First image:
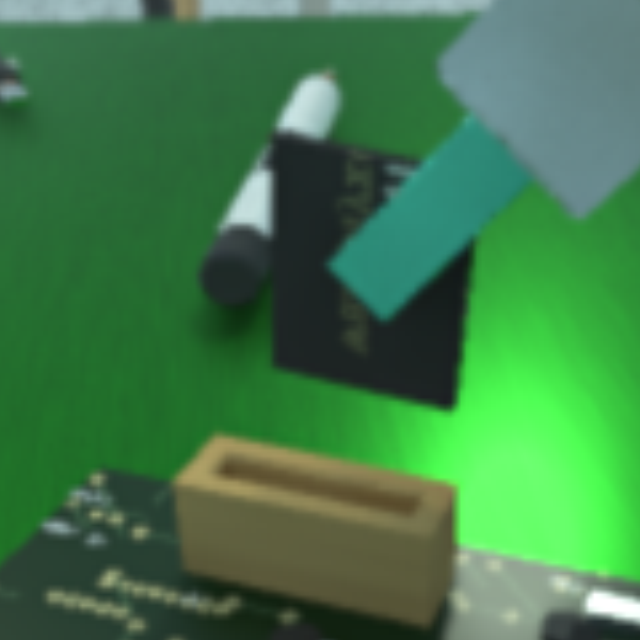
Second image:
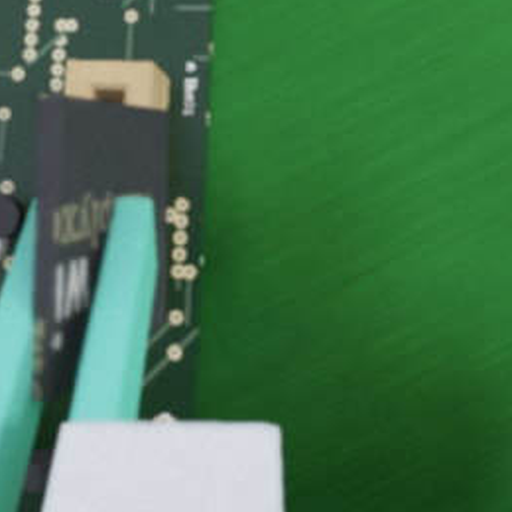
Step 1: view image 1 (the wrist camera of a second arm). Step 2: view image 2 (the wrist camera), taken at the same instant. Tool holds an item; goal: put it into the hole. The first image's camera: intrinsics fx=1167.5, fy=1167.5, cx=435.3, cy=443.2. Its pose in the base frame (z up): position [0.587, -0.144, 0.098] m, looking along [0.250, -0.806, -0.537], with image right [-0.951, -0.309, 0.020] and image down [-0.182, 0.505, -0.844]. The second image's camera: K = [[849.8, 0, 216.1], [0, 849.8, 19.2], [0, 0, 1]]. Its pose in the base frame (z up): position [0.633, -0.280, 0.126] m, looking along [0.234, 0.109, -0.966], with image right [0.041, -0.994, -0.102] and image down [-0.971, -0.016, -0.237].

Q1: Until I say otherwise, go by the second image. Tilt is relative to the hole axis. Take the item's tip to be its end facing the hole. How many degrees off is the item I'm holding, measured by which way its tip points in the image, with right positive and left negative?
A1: 6.9°
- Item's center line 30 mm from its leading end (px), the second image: (54, 241)

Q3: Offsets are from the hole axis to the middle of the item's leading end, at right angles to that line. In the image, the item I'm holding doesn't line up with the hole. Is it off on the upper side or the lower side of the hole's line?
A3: lower

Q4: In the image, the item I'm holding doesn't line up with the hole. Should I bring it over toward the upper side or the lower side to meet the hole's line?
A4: upper

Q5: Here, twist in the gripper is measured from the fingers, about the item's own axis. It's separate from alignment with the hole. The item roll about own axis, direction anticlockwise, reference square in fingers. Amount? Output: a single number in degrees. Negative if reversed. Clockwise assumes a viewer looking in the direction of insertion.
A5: -0.2
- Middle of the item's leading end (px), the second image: (158, 213)
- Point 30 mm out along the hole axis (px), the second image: (26, 175)
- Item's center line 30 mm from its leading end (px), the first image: (374, 170)
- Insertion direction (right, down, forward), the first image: [-0.02, 0.84, 0.54]
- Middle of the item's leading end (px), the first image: (364, 387)
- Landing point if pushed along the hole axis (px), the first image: (365, 448)
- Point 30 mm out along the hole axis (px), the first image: (307, 258)
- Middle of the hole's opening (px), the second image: (100, 189)
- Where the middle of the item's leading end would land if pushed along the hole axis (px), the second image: (170, 214)
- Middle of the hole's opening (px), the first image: (317, 482)

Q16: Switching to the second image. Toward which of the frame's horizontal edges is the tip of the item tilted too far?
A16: Toward the top edge

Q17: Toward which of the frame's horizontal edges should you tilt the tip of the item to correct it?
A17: Toward the bottom edge
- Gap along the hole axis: 9.2 mm

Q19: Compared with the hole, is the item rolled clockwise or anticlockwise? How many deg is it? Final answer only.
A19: Anticlockwise, 1.3°

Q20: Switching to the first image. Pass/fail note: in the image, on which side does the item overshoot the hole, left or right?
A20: Right

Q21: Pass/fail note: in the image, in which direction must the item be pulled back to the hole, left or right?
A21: Left
